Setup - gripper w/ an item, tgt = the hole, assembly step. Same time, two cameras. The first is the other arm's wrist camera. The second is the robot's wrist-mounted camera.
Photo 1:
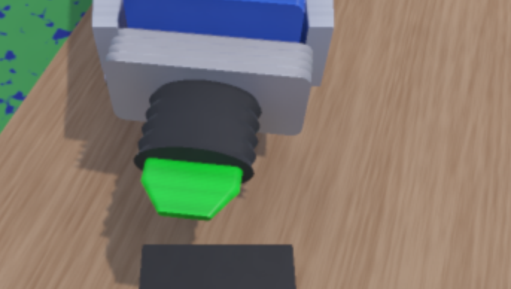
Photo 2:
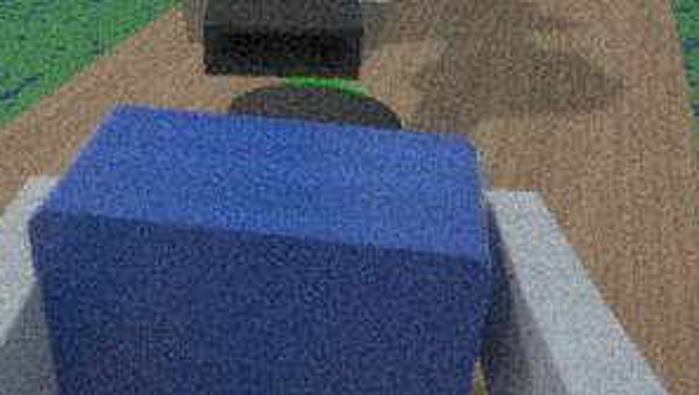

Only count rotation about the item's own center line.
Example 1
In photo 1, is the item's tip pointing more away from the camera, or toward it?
toward
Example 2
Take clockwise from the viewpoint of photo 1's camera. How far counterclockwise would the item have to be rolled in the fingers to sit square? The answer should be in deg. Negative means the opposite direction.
0
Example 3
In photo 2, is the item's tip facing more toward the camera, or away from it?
away
